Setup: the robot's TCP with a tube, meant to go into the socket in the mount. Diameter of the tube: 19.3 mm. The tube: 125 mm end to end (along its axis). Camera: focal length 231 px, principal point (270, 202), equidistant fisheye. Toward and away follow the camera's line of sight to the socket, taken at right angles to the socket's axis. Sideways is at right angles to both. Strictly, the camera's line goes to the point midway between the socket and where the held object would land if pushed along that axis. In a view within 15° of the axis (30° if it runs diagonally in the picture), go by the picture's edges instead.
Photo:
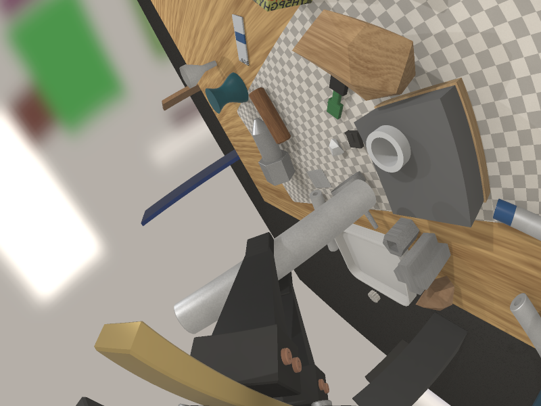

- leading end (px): (364, 193)
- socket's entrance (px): (384, 152)
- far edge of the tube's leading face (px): (357, 198)
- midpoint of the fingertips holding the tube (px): (270, 255)
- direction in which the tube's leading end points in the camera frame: [0.82, -0.54, 0.20]
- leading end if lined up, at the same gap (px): (364, 168)
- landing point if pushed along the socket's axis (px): (382, 176)
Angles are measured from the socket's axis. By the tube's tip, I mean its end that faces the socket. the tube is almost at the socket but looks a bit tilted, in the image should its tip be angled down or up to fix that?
its tip should be angled up.
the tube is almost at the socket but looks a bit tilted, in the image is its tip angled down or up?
its tip is angled down.
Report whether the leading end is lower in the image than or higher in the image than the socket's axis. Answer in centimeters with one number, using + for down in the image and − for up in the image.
1.05
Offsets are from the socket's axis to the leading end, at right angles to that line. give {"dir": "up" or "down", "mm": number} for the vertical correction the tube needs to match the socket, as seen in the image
{"dir": "up", "mm": 10.5}
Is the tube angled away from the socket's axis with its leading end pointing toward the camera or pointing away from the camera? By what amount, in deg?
toward, 1°
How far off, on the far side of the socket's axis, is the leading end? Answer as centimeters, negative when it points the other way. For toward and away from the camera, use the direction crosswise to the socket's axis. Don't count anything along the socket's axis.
1.61
